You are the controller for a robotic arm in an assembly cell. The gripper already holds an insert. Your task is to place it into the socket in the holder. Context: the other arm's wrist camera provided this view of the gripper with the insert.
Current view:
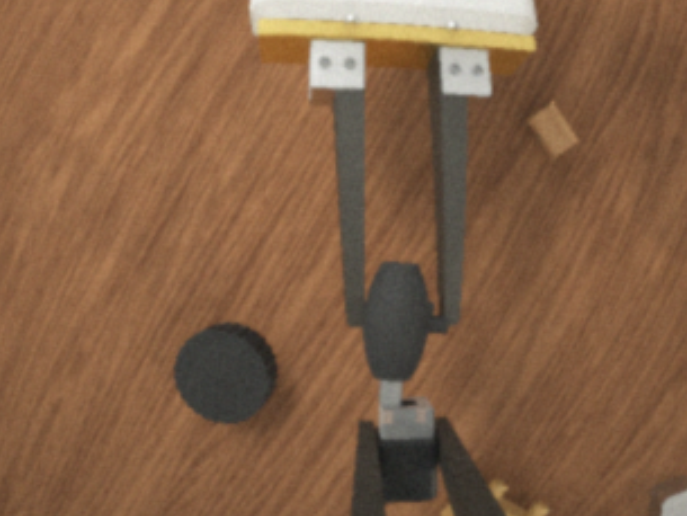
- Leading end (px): [389, 404]
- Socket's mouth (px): [405, 403]
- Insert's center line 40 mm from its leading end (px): [399, 277]
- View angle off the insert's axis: 78 degrees
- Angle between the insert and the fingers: 4 degrees
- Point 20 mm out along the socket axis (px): [405, 341]
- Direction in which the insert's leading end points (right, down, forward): [-0.08, 0.96, -0.26]
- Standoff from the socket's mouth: 0.4 mm
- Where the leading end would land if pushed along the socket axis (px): [389, 405]
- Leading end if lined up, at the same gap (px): [405, 401]
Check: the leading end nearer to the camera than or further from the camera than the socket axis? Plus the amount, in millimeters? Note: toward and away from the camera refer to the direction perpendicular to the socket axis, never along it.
Hard to tell from this view: probably between 8.0 mm nearer and 7.0 mm further. A closer look or another angle would help.
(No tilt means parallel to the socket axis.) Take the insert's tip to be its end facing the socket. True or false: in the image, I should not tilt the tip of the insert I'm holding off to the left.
True
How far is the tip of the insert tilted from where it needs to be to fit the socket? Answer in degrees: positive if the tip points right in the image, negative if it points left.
-4°
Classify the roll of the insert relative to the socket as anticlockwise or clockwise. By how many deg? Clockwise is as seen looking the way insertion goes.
Can't tell exactly from this view: probably between 20 degrees clockwise and 12 degrees anticlockwise. I'd look again from closer, or from another side.
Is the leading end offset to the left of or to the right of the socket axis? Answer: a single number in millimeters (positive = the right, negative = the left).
-4.9
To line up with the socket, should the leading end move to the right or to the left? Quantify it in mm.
Right, 4.9 mm
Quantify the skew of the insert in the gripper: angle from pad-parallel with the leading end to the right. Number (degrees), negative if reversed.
-4
